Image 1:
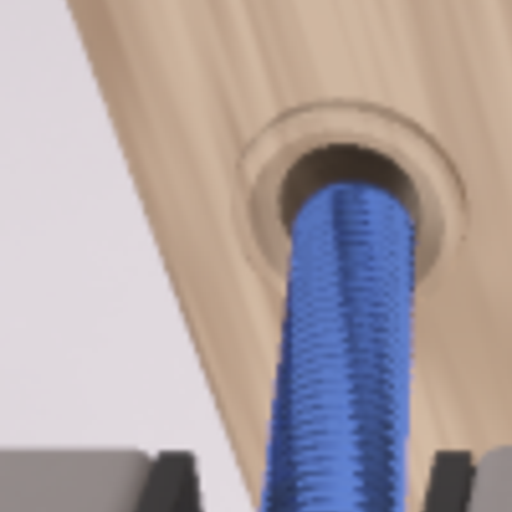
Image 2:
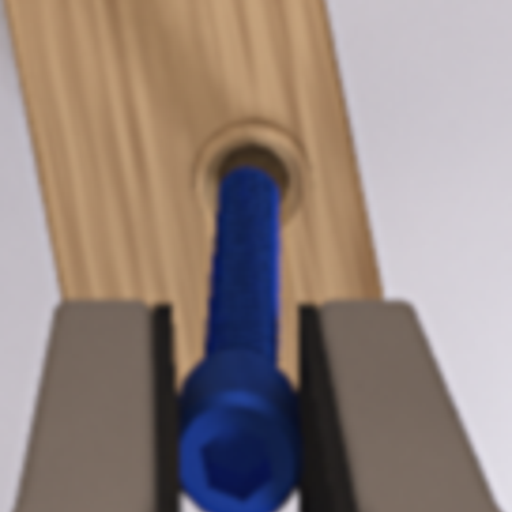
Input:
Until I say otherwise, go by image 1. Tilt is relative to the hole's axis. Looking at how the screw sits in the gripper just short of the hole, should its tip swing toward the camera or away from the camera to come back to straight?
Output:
Its tip should swing 2.0° toward the camera.
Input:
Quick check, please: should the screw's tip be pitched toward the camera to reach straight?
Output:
Yes
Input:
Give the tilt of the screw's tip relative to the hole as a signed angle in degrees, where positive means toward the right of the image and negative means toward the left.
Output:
-5.1°
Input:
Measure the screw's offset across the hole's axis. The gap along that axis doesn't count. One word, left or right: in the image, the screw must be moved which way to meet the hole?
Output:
left
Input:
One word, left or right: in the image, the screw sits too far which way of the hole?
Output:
right
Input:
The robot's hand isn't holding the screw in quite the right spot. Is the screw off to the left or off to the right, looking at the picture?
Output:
It's off to the right.
